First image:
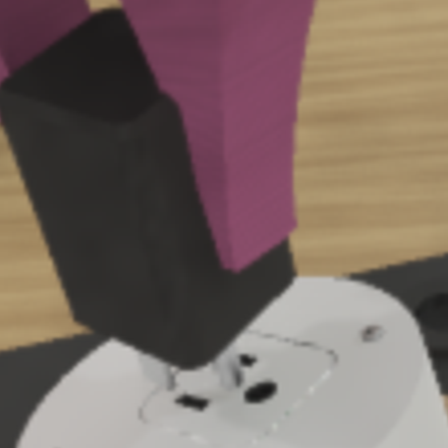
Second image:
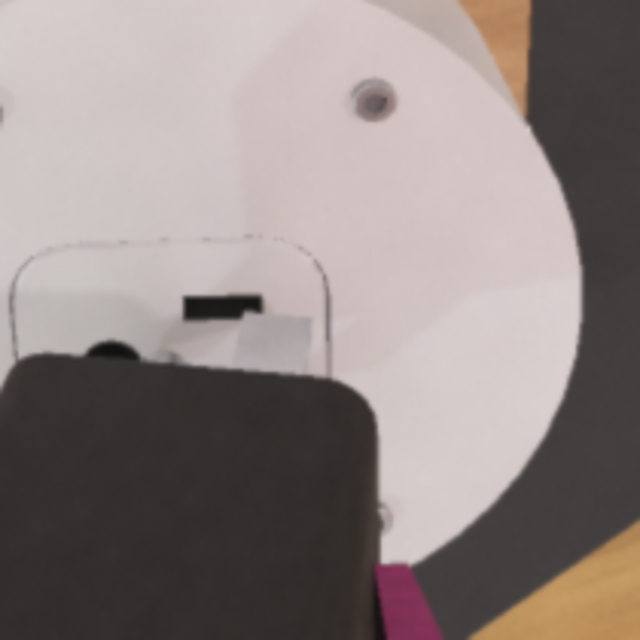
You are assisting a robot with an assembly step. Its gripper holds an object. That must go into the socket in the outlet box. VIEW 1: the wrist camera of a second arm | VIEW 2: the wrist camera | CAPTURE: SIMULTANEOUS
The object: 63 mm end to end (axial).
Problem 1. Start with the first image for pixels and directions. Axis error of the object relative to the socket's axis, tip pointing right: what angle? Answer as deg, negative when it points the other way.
-5.3
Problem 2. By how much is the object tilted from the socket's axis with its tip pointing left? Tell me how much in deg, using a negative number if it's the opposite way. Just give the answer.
+5.3
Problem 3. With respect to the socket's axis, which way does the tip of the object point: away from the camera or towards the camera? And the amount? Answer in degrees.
10.8° away
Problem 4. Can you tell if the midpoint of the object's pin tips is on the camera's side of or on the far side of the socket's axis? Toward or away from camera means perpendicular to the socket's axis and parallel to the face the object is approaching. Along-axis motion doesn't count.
Far side
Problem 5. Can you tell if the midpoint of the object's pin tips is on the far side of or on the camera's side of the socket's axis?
Far side
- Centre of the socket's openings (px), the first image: (236, 385)
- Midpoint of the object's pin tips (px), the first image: (206, 371)
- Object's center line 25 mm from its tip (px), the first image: (174, 261)
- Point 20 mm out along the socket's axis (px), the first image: (197, 291)
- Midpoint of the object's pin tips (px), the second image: (227, 372)
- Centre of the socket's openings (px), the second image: (172, 364)
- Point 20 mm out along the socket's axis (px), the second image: (174, 522)
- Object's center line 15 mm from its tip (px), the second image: (198, 484)
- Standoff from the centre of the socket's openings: 3 mm
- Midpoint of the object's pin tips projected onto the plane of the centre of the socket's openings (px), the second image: (226, 353)
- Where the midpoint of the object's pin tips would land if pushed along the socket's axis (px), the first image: (211, 383)
